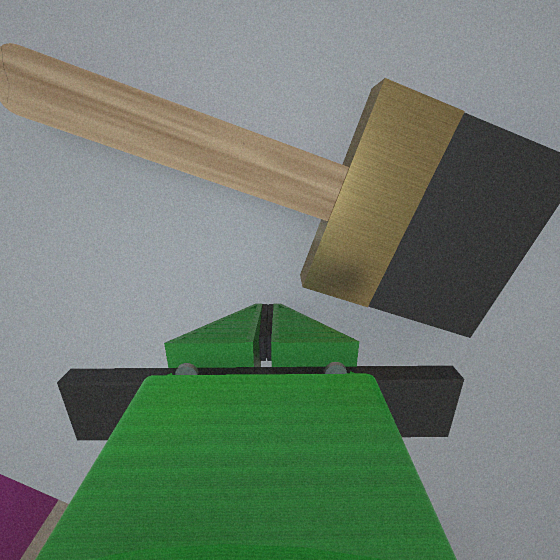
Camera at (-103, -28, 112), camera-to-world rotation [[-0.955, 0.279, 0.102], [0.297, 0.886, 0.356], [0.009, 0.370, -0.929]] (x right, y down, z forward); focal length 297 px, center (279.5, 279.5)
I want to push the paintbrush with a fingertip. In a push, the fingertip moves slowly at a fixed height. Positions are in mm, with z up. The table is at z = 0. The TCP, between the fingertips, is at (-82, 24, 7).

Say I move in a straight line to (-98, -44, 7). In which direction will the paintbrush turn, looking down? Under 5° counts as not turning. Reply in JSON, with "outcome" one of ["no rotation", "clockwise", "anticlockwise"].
{"outcome": "clockwise"}

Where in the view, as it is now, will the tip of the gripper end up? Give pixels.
(248, 115)

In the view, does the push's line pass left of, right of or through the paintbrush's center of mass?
Left of it
